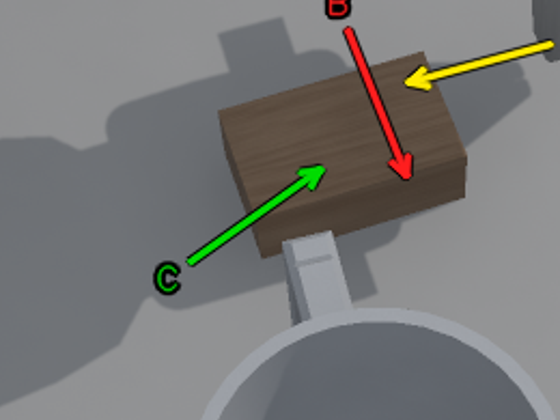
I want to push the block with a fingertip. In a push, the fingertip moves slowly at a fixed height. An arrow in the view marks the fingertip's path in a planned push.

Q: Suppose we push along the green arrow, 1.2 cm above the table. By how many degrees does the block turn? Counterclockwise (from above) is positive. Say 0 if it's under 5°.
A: 0
